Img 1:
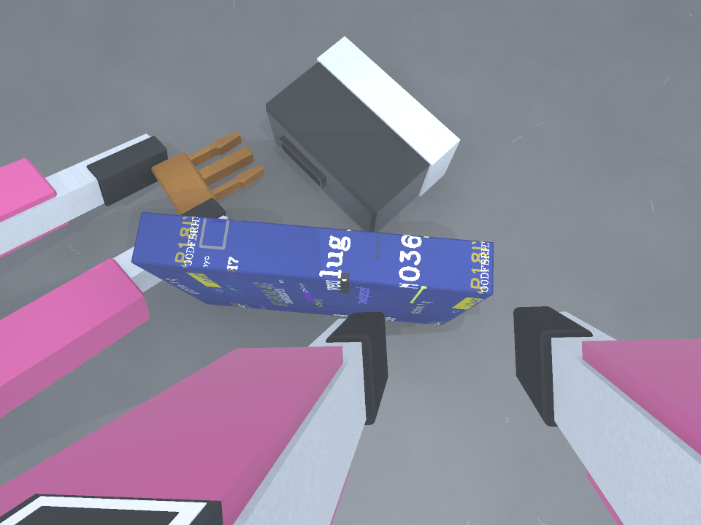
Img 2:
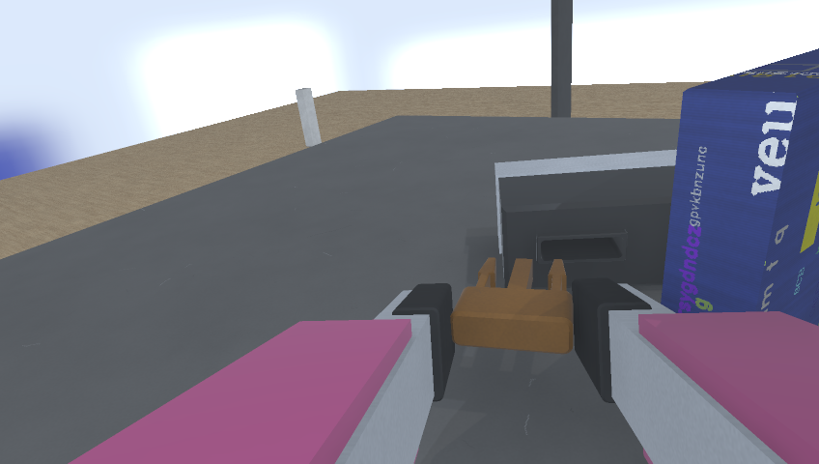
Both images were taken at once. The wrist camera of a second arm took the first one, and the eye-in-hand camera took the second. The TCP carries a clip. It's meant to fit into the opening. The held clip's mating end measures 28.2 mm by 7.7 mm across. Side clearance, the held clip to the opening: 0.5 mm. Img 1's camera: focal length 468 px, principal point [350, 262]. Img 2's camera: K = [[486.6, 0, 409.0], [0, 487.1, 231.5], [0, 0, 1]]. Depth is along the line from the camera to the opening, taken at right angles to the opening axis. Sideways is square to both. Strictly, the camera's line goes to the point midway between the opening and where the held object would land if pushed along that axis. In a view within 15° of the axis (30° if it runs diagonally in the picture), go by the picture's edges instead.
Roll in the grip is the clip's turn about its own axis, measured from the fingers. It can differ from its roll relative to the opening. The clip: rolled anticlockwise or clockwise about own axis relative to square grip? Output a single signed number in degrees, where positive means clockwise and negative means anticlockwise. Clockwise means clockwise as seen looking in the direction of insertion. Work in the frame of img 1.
0.5
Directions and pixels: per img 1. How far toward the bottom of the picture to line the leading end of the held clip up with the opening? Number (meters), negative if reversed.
0.020
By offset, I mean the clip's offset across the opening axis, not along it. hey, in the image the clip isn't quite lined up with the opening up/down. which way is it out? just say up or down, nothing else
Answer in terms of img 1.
up
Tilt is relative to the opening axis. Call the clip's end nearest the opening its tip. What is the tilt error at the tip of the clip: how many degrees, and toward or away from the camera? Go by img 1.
2.0° away from the camera
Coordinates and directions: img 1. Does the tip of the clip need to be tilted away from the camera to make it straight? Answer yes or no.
no
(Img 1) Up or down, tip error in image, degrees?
Down 11.2°
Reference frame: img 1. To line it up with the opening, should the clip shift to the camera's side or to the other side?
the camera's side
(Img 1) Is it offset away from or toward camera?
Away
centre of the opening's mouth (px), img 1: [300, 164]
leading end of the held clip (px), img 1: [251, 153]
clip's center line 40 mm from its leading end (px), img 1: [179, 190]
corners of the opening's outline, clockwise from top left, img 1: [280, 141], [319, 180], [320, 187], [282, 149]
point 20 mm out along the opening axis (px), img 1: [271, 189]
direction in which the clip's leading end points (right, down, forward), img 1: [0.82, -0.51, 0.25]
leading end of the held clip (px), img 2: [524, 268]
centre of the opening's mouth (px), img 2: [581, 249]
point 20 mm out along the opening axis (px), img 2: [592, 275]
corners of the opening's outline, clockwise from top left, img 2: [540, 240], [623, 236], [622, 257], [540, 261]
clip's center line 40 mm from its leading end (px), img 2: [511, 322]
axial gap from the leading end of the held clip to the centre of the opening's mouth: 0.015 m
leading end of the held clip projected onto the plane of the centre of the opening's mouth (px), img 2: [521, 250]
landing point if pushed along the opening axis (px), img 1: [272, 135]
